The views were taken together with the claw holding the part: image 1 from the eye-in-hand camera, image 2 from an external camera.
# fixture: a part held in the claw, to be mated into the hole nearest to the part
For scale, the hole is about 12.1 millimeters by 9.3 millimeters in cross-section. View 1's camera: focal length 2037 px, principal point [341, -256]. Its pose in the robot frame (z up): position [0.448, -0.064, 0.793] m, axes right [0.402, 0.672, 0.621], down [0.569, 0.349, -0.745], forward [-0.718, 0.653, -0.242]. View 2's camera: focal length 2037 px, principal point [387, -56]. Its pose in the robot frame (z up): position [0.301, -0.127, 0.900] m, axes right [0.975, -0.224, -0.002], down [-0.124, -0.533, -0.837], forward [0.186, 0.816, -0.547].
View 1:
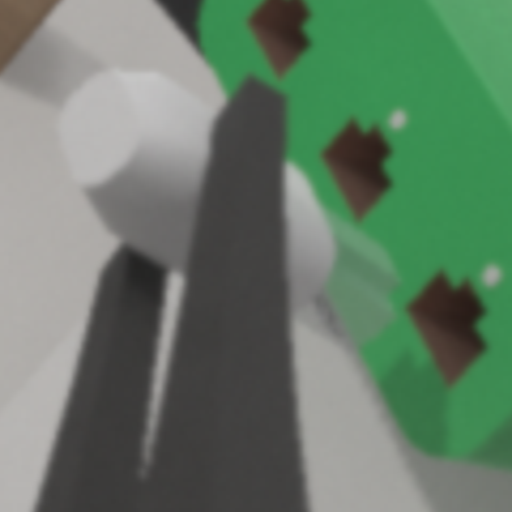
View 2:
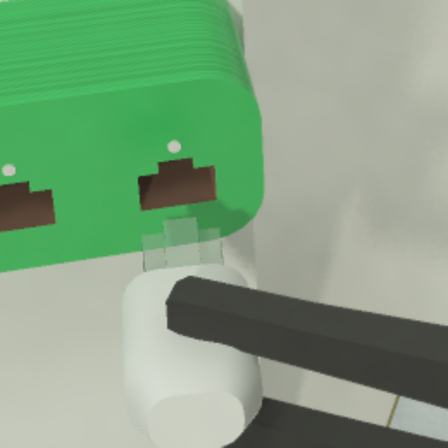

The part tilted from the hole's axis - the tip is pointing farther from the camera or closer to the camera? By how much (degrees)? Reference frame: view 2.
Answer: 12 degrees farther

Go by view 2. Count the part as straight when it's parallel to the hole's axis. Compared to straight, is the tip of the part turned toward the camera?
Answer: No

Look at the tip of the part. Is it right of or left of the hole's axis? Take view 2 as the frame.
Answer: left

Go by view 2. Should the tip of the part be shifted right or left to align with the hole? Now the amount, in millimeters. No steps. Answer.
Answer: 1 mm right

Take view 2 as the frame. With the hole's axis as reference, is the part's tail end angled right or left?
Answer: left

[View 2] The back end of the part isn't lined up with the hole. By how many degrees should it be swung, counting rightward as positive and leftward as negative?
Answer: +4°

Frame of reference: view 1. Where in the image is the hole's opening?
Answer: [445, 327]

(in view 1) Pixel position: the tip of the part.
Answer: [357, 297]

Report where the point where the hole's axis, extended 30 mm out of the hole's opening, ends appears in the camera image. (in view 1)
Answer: [263, 281]

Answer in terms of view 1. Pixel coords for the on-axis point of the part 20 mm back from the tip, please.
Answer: [249, 226]

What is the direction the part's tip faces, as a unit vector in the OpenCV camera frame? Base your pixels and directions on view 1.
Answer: [0.57, 0.54, 0.62]

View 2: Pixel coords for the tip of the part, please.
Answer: [182, 249]

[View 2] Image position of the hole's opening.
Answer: [177, 188]

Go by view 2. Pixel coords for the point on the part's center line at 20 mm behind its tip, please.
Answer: [188, 320]

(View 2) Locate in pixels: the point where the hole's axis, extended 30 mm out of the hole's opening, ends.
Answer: [206, 319]

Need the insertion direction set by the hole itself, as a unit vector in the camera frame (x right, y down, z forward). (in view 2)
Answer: [-0.22, -0.53, 0.82]

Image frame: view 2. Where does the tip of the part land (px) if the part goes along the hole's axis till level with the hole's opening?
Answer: [169, 189]

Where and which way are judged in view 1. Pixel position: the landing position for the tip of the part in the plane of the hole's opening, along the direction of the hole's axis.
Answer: [440, 318]
